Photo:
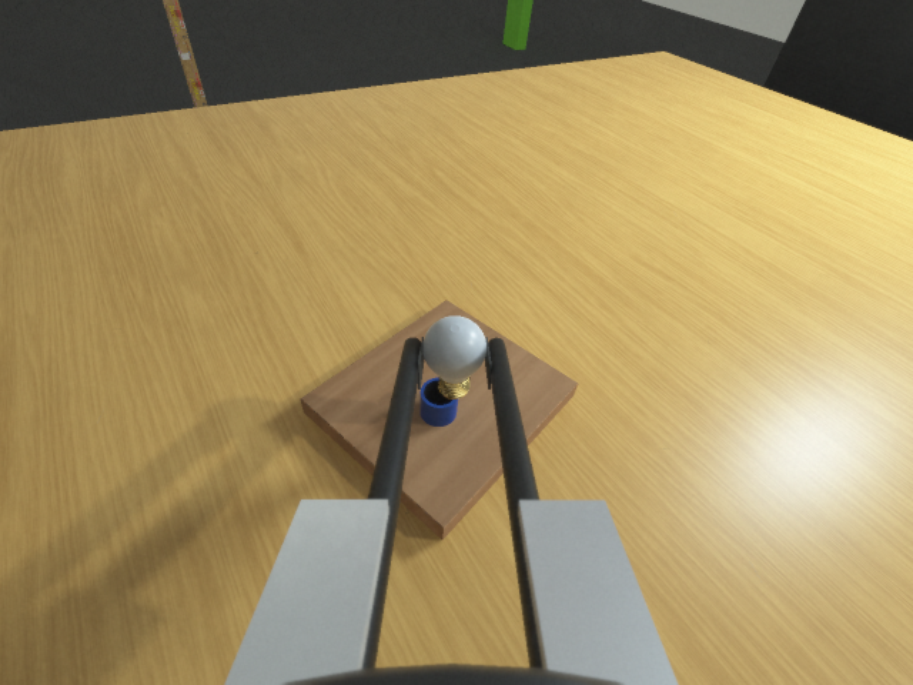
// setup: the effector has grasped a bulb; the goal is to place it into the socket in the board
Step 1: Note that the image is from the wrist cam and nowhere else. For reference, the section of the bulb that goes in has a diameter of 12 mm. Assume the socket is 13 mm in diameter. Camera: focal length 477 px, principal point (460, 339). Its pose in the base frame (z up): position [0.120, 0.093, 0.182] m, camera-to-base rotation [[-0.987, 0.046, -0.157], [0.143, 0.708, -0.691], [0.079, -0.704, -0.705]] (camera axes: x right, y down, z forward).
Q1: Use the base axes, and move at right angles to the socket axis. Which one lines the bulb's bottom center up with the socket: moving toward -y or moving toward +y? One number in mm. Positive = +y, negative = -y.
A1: -6.4

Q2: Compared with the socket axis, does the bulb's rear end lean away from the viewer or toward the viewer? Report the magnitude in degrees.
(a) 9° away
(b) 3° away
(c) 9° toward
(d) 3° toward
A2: c

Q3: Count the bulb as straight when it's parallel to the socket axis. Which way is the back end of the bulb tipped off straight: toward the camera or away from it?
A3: The back end is tipped toward the camera.

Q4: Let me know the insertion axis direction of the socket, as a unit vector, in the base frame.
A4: [0.00, 0.00, -1.00]

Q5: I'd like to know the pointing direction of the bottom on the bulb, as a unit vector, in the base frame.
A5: [-0.08, -0.14, -0.99]

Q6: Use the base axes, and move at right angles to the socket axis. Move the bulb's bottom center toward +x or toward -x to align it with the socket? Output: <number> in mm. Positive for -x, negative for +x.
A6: -4.2

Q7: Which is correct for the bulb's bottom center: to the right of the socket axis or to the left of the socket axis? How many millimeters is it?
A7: Right, 5.4 mm

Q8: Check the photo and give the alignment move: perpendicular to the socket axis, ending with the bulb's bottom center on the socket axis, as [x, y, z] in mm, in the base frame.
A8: [4.2, -6.4, 0.0]

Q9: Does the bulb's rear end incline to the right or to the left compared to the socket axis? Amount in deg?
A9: Left, 3°

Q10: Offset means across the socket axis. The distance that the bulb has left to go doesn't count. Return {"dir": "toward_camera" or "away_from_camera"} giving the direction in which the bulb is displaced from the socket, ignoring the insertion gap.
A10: {"dir": "toward_camera"}

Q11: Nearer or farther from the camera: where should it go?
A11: farther
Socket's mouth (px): (439, 392)
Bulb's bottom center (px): (454, 386)
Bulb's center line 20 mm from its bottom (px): (454, 356)
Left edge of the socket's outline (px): (423, 390)
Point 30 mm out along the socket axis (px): (443, 340)
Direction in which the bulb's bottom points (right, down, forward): [-0.02, 0.59, 0.81]
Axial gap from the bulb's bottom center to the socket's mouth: 11.1 mm
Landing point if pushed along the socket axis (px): (452, 404)
